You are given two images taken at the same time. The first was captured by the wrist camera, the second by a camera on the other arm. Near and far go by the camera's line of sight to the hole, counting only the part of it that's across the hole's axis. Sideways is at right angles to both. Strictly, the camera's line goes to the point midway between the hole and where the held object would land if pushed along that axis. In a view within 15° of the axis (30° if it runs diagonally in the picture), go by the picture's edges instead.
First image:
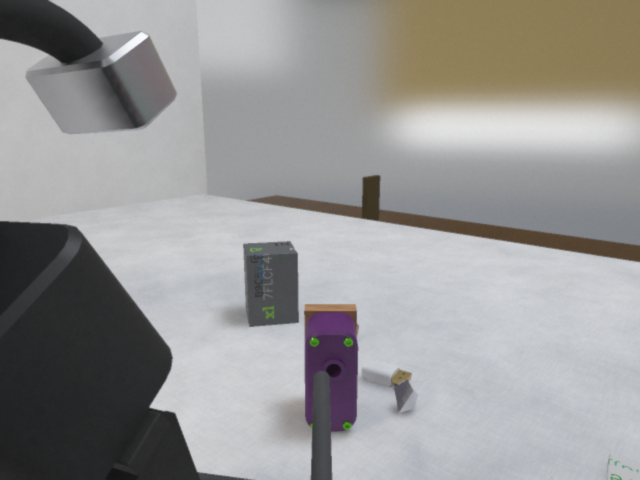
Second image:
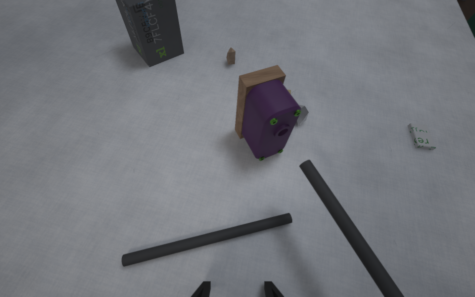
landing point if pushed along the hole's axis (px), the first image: (321, 349)
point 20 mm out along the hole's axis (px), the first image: (334, 390)
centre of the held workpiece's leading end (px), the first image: (321, 378)
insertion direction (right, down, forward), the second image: [-0.42, -0.79, 0.44]

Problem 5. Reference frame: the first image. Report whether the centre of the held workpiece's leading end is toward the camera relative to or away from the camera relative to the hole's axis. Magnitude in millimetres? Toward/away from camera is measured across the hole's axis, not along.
12.8 mm toward

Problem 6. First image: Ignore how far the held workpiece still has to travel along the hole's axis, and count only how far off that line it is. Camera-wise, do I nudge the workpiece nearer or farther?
farther
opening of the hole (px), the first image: (333, 370)
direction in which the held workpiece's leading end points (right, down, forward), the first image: [0.00, -0.26, 0.96]
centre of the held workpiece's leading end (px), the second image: (304, 163)
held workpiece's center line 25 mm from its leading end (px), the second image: (329, 200)
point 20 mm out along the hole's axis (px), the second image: (298, 155)
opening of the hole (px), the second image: (283, 132)
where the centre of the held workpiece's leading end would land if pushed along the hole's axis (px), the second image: (278, 124)

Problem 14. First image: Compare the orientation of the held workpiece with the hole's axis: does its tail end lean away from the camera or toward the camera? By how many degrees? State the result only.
0.0 degrees
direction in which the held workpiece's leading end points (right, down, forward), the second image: [-0.42, -0.79, 0.44]

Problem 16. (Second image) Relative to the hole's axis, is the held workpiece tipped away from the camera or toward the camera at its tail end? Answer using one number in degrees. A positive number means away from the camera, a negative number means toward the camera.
0.0
